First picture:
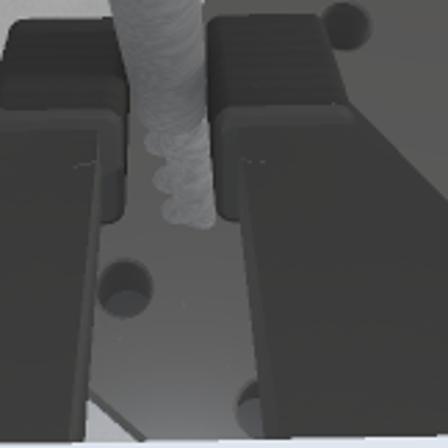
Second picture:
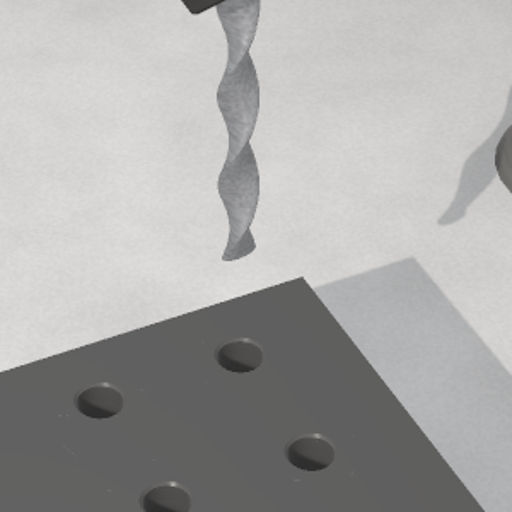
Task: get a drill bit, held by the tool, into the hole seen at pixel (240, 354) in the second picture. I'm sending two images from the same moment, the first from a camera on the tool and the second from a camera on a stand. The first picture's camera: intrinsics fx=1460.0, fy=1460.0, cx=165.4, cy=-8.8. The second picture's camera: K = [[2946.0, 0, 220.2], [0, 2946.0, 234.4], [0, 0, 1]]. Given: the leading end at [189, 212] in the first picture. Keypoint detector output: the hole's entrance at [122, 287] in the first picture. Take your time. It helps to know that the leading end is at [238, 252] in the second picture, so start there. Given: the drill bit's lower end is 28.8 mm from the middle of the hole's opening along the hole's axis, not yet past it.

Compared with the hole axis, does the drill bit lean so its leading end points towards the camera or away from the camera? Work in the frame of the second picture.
Towards
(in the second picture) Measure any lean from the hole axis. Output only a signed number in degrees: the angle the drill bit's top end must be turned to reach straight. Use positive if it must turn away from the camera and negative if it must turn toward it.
-3
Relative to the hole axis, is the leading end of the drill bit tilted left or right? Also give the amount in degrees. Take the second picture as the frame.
Right, 1 degree
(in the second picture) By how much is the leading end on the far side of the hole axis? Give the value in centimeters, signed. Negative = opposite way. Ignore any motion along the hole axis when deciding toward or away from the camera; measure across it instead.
-0.91
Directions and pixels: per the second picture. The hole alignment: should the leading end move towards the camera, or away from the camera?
Away
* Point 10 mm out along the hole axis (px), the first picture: [119, 272]
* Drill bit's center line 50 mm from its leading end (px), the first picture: [169, 90]
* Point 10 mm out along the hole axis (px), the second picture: [241, 306]
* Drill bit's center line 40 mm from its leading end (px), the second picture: [237, 23]
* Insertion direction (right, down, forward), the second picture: [-0.01, 0.77, 0.64]
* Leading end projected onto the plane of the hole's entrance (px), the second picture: [236, 394]
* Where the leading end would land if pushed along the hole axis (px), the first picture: [187, 264]
